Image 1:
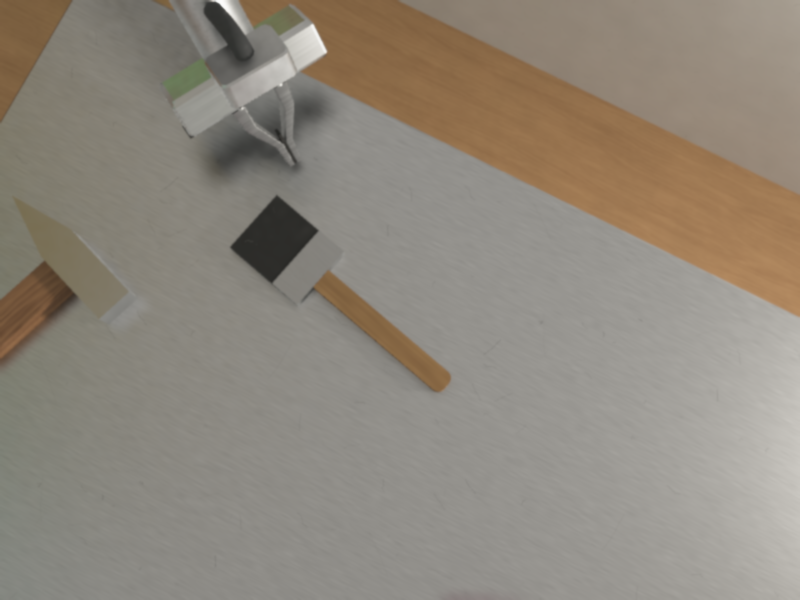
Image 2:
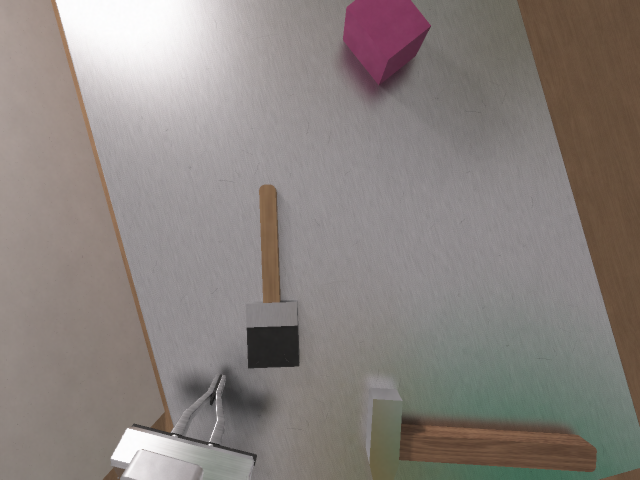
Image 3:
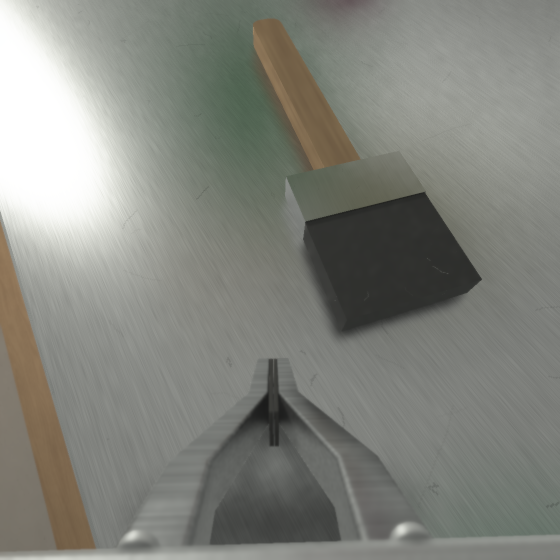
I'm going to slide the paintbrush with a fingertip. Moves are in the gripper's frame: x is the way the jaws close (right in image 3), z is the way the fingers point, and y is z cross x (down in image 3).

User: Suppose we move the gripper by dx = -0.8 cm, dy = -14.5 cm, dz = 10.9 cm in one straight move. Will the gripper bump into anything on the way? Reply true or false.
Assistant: false
